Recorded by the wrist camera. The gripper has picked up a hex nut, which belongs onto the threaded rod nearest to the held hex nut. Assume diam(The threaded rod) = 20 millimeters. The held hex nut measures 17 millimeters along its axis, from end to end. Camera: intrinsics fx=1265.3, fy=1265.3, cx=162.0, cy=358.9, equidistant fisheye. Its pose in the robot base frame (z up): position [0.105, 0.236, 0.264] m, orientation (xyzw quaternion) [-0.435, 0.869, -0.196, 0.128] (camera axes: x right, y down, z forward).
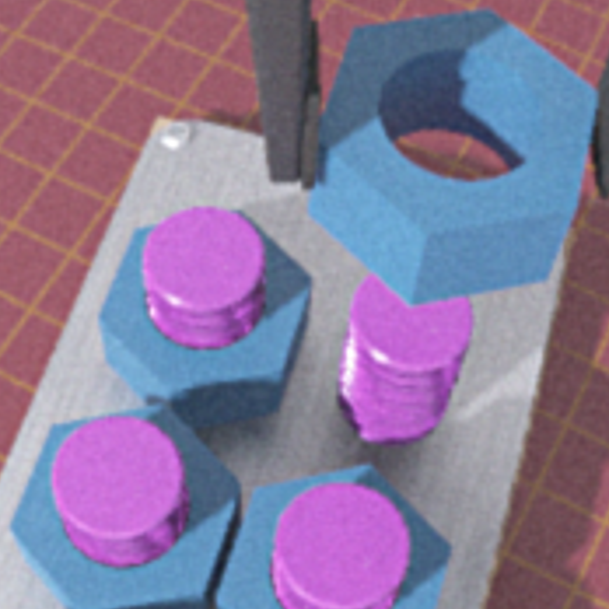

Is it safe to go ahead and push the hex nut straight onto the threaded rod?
Yes. It's lined up and straight, so slide it straight on.
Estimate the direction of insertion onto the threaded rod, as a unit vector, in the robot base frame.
[0.00, 0.00, -1.00]
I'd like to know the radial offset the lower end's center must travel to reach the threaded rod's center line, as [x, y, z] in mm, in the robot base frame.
[0.0, 0.0, 0.0]
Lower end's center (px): (443, 192)
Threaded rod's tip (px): (413, 313)
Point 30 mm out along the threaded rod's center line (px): (439, 205)
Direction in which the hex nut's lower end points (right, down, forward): [0.06, 0.45, 0.89]
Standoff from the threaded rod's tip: 33.1 mm
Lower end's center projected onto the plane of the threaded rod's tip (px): (413, 313)
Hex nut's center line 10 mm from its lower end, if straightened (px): (453, 147)
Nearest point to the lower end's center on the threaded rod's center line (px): (443, 192)
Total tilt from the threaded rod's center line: 0°
